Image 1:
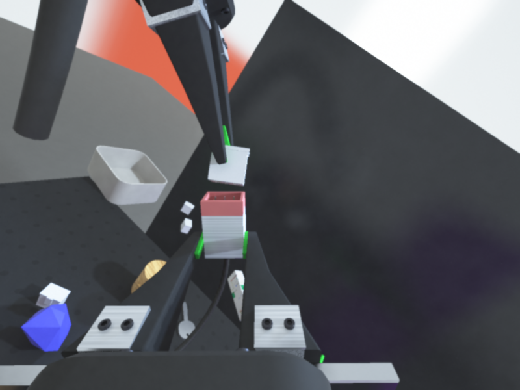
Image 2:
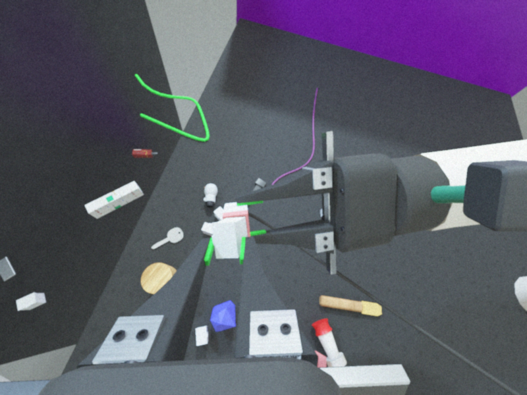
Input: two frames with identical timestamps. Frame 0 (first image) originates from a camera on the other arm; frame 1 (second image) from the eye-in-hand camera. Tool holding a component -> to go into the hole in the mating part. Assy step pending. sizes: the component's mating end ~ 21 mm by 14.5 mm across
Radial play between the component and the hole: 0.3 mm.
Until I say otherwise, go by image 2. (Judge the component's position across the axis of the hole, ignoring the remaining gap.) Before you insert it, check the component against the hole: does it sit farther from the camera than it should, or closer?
Closer
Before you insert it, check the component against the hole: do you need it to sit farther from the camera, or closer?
Farther
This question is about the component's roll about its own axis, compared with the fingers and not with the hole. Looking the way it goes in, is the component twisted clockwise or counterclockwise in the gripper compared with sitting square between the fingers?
It's twisted counterclockwise in the gripper.
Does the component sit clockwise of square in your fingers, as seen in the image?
No
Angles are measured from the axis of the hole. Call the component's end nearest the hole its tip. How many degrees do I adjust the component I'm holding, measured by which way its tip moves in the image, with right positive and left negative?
-20.9°
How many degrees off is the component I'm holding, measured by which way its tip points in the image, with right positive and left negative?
20.9°
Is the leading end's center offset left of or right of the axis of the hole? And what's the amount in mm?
Right, 0.4 mm
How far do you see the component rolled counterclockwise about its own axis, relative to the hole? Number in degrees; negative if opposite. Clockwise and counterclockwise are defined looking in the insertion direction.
+2.1
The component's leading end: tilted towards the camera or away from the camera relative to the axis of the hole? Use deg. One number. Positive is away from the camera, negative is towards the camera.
+5.2
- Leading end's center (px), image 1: (226, 182)
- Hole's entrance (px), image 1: (223, 196)
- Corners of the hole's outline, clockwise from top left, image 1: (209, 192), (241, 192), (240, 200), (204, 200)
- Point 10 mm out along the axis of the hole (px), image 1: (223, 180)
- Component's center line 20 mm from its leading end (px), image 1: (231, 151)
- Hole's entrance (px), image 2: (236, 230)
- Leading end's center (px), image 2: (237, 232)
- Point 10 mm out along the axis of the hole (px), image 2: (236, 235)
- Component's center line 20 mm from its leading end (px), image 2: (225, 239)
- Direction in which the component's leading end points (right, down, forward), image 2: [0.26, -0.10, 0.96]
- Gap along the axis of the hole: 8.8 mm
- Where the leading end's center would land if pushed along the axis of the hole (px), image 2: (237, 228)
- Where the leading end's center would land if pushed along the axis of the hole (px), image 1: (227, 196)
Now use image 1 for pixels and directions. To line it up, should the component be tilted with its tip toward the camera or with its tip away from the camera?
Tilt it 18.9° with its tip away from the camera.
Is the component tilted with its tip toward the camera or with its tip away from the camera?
It's tilted 18.9° with its tip toward the camera.
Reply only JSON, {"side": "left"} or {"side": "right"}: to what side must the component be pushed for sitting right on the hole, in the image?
{"side": "left"}
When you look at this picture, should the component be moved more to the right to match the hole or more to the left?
left
